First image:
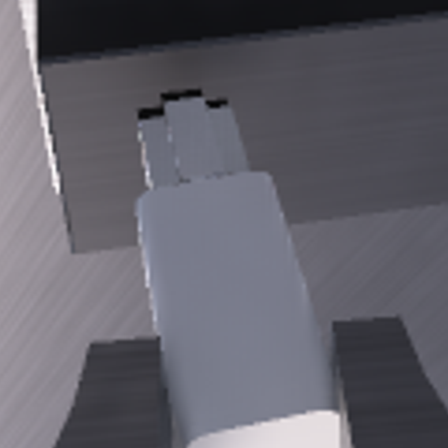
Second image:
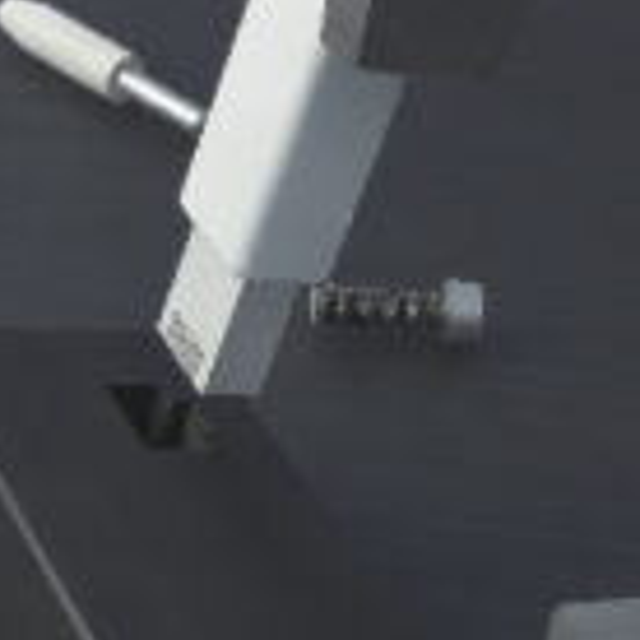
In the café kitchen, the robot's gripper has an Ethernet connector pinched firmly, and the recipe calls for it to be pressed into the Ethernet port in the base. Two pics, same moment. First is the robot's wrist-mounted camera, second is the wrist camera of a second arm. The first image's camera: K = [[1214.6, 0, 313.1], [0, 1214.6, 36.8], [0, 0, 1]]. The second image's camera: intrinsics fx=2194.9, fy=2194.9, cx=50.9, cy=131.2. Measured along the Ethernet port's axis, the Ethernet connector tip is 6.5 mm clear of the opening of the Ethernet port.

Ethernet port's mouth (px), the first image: (184, 124)
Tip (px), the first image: (186, 132)
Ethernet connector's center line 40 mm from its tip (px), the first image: (247, 382)
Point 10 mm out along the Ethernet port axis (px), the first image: (192, 174)
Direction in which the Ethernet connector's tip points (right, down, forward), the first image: [-0.23, -0.56, 0.79]
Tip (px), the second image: (206, 363)
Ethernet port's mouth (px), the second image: (154, 415)
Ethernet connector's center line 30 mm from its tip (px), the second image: (299, 112)
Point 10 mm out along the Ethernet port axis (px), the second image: (180, 333)
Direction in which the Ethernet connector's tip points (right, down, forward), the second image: [-0.27, 0.86, 0.43]
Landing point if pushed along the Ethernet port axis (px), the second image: (189, 415)
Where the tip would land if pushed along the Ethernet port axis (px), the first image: (182, 99)

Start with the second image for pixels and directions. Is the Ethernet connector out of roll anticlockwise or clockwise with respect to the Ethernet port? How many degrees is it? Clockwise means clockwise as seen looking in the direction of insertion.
0.0°

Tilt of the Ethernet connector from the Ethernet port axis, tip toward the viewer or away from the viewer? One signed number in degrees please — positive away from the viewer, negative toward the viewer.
2.5

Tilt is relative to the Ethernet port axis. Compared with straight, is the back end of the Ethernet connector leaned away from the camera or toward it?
Toward the camera

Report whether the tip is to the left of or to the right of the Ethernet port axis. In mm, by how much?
Right, 3.5 mm

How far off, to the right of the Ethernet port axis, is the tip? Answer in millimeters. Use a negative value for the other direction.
3.5

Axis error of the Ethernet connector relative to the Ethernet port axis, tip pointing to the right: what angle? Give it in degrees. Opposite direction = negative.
-2.4

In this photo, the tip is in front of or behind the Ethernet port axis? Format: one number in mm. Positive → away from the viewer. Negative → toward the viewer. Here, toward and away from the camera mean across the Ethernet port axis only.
2.3

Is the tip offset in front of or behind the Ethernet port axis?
Behind
